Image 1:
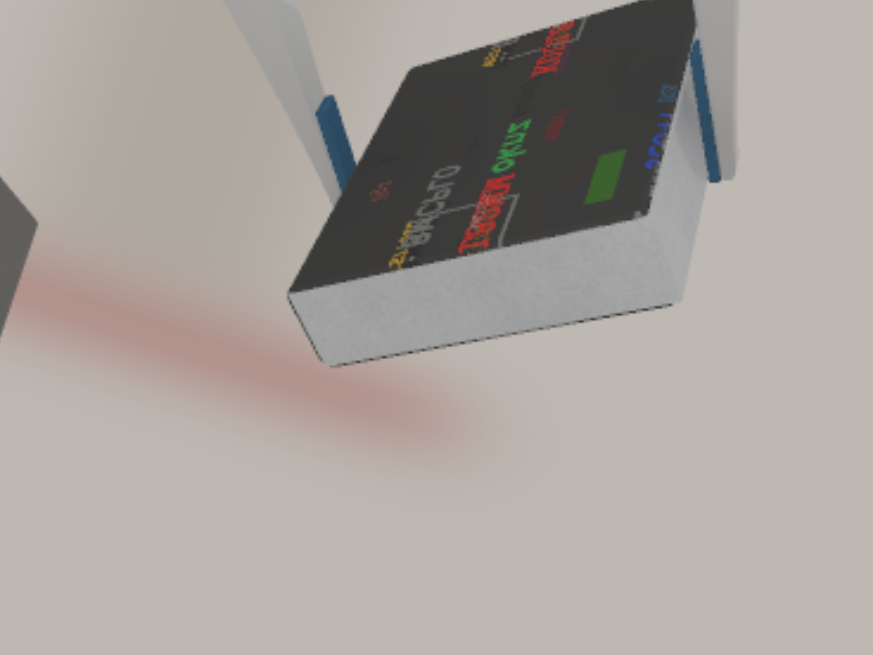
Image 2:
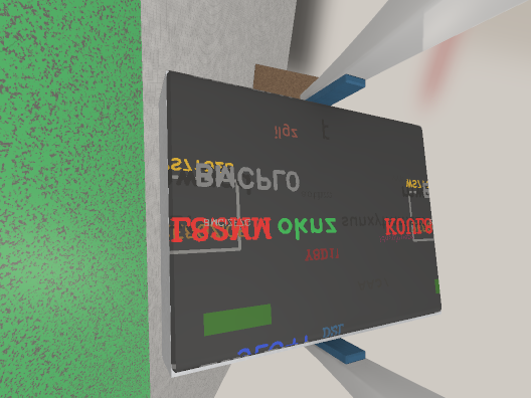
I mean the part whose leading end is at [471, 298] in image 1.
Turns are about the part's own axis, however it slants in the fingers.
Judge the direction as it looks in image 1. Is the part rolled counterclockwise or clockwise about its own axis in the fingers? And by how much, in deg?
7° counterclockwise
